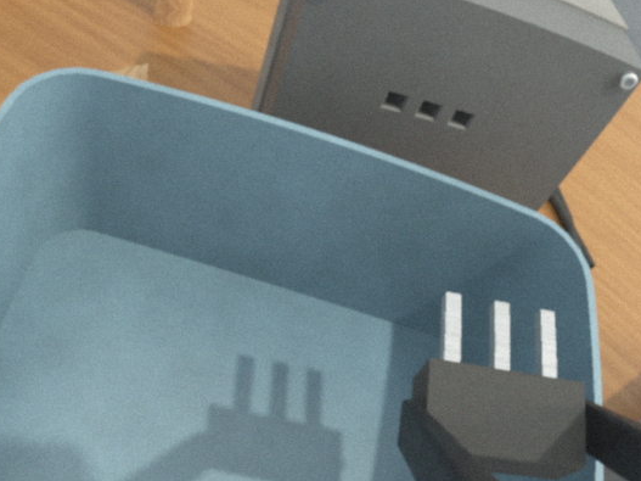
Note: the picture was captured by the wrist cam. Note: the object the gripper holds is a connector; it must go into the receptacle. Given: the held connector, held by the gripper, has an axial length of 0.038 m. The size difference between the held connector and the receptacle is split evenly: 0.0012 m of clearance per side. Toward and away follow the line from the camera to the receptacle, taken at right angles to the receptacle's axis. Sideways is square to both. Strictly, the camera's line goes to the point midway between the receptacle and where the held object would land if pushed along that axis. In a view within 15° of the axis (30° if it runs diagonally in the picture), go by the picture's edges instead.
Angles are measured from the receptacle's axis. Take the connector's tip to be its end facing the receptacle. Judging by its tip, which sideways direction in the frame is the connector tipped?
Right
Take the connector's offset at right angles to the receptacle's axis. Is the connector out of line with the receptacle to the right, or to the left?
right
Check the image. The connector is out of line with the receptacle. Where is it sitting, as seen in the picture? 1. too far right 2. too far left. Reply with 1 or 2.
1
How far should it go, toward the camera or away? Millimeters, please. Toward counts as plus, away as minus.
-12.1 mm
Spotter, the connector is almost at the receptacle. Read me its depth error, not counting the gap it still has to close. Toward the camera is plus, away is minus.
+12.1 mm
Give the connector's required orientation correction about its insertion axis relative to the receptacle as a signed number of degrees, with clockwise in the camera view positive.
8.5°
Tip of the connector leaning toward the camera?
Yes
